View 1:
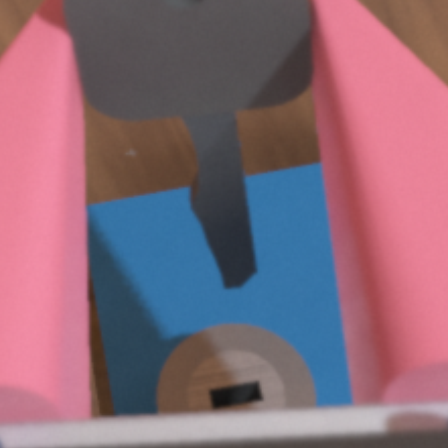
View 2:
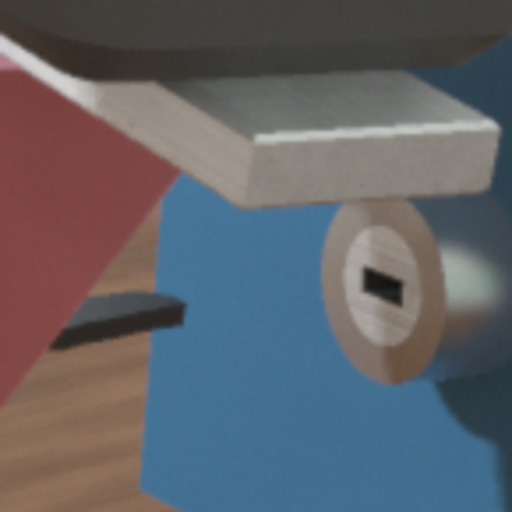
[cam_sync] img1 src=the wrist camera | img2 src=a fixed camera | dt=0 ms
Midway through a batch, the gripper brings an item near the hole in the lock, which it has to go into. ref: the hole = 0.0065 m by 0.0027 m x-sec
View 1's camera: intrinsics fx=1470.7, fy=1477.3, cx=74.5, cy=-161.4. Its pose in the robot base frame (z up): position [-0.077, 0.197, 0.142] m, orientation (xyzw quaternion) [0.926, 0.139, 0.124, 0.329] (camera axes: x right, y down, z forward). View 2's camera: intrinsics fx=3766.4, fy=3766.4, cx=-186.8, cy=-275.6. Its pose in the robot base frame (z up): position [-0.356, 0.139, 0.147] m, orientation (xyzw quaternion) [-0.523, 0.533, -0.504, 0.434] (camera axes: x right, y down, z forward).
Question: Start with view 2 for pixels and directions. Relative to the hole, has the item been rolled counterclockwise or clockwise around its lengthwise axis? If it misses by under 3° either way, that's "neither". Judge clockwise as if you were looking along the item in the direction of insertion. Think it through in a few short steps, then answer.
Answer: Across its tip, its midline runs from [177, 322] to [181, 299]
Matched to the hole, that would run from [178, 322] to [179, 299]
So it's rolled about 8° clockwise
Answer: Clockwise
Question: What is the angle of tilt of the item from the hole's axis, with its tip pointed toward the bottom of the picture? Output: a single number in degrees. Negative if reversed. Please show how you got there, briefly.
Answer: Tip at [179, 311]
10 mm back along its center line: [99, 320]
If it were straight, that would be at [95, 319]
The difference has a component of 1.6 px toward the bottom of the picture
At about 10.43 px/mm, that's 1.6 / 10.43 = 0.2 mm
Its tail end leans asin(0.2 / 10) = 1° that way, so its tip points toward the top of the picture
Answer: -1
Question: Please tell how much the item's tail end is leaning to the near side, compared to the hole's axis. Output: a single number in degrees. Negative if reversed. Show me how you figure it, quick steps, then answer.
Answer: Tip at [179, 311]
10 mm back along its center line: [99, 320]
If it were straight, that would be at [95, 319]
The difference has a component of 3.1 px to the near side
At about 5.83 px/mm, that's 3.1 / 5.83 = 0.5 mm
Its tail end leans asin(0.5 / 10) = 3° that way, so its tip points to the far side
Answer: +3
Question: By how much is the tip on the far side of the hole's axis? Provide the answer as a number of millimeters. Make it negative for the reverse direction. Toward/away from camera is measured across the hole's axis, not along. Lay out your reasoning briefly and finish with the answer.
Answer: View 2: tip at [179, 311], hole at [382, 286]
View 1: tip at [231, 279], hole at [235, 395]
Let g be the gap along the axis, d the offset away from view 2's camera, and s the offset downward in view 2
s ≈ 0.5 mm
In view 2 it looks 20.1 mm out along the axis: 0.78 g + 0.63 d = 20.1
In view 1 it looks 0.4 mm across the axis (right is positive): 0.89 d - 0.46 s = 0.4
Solving: g = 25.2 mm, d = 0.7 mm
Answer: +0.7
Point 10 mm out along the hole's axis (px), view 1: [233, 354]
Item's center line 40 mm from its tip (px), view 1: [194, 55]
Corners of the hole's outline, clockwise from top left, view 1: [208, 390], [258, 380], [263, 400], [212, 410]
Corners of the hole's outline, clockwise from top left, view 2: [363, 264], [404, 281], [402, 307], [361, 290]
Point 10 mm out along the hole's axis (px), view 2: [304, 293]
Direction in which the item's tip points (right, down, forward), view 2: [0.83, -0.01, 0.56]
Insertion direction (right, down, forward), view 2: [0.86, 0.00, 0.51]
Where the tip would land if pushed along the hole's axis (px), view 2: [379, 290]
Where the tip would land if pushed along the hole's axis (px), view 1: [238, 389]
